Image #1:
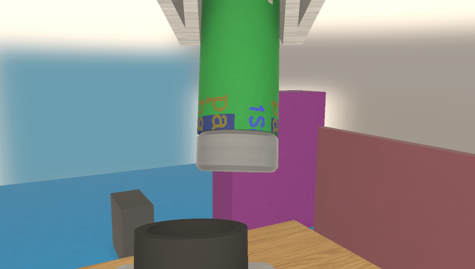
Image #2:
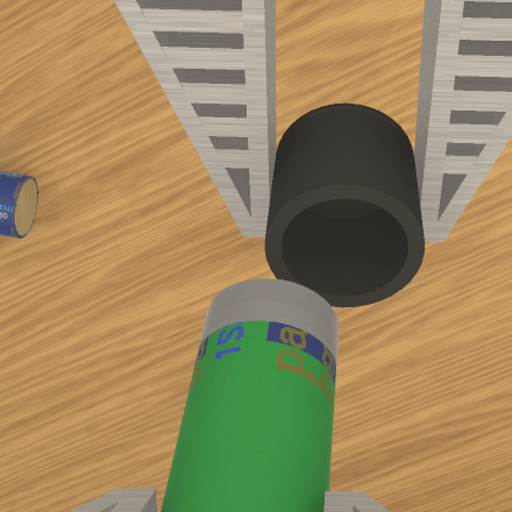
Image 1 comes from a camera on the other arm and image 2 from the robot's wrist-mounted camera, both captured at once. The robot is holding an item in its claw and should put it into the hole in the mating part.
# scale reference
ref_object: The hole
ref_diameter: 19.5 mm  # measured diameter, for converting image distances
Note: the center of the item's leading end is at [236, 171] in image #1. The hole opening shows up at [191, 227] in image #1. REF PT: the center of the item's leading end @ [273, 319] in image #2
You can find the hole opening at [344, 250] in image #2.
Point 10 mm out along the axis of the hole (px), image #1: [191, 181]
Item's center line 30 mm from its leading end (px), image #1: [239, 45]
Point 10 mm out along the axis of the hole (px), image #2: [344, 295]
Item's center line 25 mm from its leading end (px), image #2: [250, 477]
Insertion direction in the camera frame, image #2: [0.01, -0.63, 0.78]
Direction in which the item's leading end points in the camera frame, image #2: [0.05, -0.67, 0.74]
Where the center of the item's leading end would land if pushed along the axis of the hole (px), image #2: [279, 264]
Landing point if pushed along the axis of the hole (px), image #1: [237, 224]
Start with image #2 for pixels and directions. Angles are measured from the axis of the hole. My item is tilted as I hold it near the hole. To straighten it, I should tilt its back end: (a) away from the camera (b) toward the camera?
b
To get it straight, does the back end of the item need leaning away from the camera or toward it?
Toward the camera
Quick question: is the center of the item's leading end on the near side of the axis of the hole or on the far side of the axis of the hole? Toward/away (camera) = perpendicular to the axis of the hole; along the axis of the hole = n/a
Far side
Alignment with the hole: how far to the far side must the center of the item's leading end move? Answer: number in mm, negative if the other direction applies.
-4
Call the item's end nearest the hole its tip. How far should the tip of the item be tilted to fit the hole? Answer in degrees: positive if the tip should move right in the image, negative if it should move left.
-2°
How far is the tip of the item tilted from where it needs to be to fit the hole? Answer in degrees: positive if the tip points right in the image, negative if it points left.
+2°
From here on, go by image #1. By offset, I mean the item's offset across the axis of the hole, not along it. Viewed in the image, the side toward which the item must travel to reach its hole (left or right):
Left
